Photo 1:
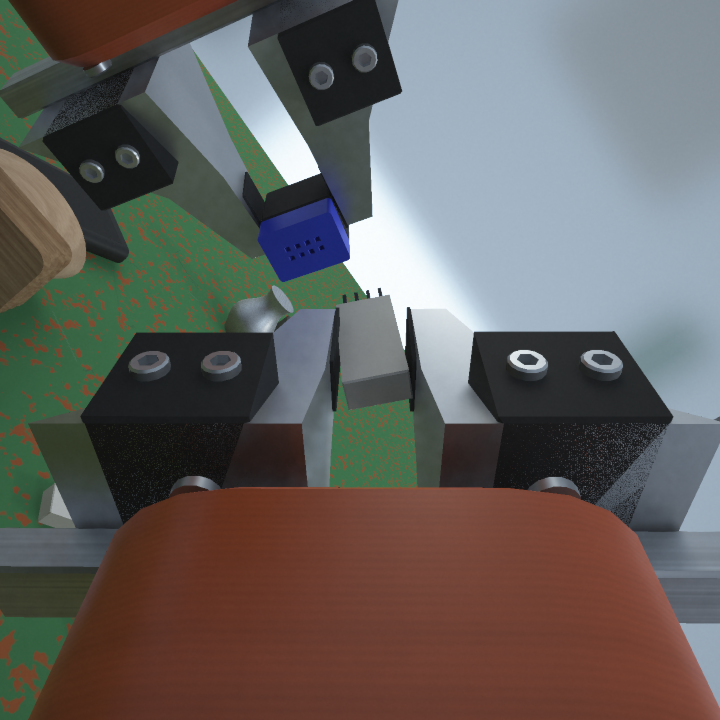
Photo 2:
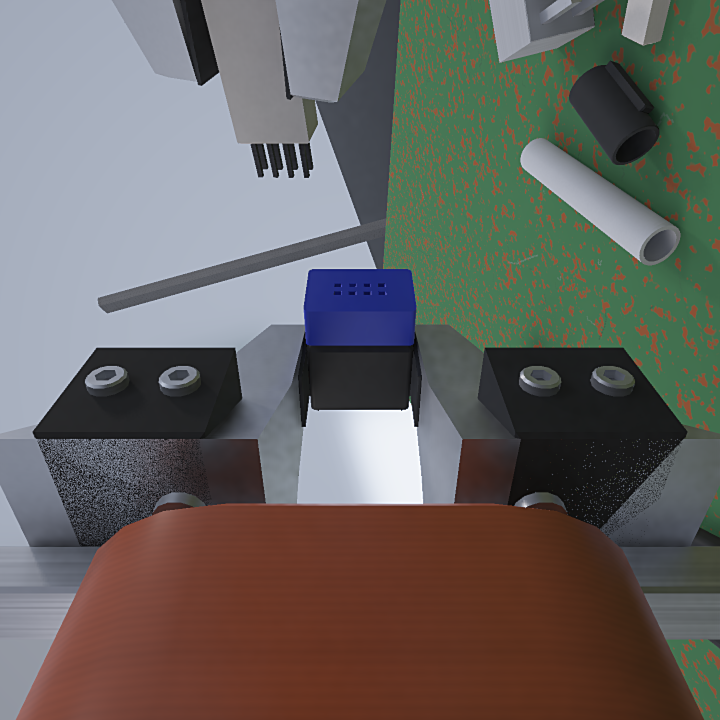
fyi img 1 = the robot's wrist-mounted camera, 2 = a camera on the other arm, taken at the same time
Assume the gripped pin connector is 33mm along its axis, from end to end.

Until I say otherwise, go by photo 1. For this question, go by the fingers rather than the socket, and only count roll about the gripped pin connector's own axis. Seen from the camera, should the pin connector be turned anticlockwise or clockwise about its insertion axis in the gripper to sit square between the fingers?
Clockwise
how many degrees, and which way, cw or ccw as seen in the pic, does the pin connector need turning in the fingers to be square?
10° cw
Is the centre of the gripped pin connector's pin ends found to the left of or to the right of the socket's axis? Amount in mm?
right, 13.2 mm
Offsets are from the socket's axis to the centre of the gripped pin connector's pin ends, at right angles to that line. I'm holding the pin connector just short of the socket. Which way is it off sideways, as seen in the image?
Right.
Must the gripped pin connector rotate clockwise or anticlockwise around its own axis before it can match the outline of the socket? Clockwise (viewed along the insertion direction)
anticlockwise
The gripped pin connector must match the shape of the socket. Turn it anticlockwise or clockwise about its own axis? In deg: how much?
anticlockwise, 10°
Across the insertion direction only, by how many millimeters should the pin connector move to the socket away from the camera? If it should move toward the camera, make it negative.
-1.0 mm
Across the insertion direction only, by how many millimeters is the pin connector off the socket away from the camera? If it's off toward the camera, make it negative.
+1.0 mm
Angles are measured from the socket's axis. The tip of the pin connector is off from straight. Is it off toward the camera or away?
away
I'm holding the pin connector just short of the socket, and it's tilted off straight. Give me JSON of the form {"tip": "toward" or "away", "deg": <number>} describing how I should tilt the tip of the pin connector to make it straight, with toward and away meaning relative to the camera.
{"tip": "toward", "deg": 9}
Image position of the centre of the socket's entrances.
(304, 248)
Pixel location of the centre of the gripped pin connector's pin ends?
(362, 298)
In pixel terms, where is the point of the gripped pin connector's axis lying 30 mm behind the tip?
(376, 379)
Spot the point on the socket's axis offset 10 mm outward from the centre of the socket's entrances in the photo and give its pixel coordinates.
(302, 272)
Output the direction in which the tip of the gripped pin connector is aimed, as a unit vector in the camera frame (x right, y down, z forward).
[-0.07, -0.56, 0.83]
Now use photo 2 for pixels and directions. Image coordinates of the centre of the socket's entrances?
(359, 288)
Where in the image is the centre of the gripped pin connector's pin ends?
(286, 172)
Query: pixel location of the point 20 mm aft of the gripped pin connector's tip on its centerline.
(258, 34)
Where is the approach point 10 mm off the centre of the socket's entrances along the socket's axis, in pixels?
(359, 236)
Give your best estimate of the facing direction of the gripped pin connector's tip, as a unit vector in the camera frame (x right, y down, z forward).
[0.09, 0.68, 0.72]
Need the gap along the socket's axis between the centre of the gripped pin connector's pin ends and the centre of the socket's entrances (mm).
18.1 mm
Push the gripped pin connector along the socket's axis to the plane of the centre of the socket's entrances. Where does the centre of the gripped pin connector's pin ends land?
(294, 271)
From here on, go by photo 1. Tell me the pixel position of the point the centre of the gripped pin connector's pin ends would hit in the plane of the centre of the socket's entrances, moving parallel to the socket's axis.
(360, 253)
